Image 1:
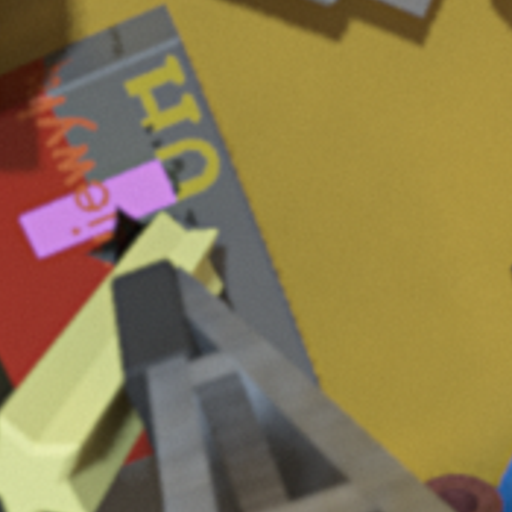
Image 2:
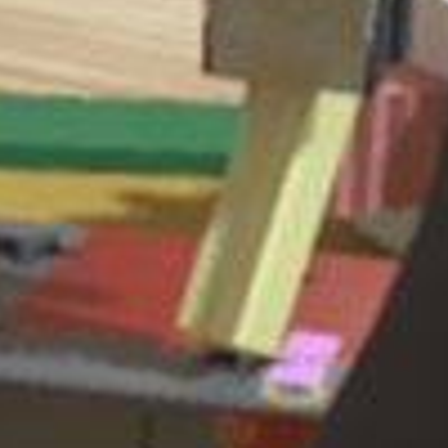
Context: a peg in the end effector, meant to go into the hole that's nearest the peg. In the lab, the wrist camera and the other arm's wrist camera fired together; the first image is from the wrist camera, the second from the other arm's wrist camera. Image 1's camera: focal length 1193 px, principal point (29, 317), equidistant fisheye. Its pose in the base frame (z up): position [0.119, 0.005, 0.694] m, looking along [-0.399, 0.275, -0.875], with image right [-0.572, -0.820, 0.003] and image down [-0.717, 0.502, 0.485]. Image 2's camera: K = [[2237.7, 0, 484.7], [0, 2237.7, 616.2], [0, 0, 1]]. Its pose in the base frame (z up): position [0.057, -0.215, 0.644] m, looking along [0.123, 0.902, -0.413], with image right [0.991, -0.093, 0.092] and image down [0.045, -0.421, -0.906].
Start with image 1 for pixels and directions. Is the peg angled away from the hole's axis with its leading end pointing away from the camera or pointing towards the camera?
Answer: away
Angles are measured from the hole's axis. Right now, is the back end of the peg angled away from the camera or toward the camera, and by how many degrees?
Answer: Toward the camera, 10 degrees
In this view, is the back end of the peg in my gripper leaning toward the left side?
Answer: Yes
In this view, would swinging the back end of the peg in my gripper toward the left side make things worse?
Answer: Yes
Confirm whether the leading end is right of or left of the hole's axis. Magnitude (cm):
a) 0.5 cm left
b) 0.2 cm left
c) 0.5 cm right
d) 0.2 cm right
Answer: c
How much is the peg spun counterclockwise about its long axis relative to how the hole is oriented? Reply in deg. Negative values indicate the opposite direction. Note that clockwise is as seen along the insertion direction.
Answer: 1
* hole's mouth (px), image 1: (137, 249)
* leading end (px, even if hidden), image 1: (181, 255)
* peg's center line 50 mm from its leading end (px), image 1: (39, 461)
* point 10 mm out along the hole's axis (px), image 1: (144, 288)
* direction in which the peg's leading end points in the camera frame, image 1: [0.35, -0.39, 0.85]
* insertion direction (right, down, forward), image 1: [0.00, -0.48, 0.87]
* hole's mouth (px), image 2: (241, 357)
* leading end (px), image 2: (221, 343)
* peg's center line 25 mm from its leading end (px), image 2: (291, 127)
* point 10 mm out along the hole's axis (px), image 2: (245, 272)
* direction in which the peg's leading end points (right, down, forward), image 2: [-0.32, 0.94, 0.13]
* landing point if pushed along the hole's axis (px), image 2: (220, 369)
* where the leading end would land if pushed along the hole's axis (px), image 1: (179, 244)
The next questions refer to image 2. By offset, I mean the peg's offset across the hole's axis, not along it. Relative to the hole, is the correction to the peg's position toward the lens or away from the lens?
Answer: Away from the lens
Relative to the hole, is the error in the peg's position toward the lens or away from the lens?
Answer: Toward the lens
